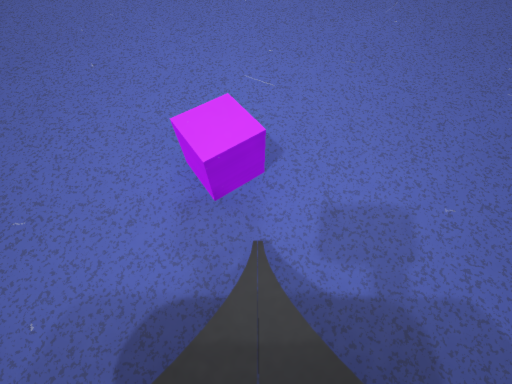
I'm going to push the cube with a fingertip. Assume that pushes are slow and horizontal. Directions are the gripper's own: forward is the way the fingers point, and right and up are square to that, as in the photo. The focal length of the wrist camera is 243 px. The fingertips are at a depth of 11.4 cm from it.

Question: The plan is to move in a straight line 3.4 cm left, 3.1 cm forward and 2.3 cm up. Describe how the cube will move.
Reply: It slides, and turns clockwise by about 30° (seen from above).

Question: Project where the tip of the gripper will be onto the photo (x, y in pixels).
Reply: [196, 175]
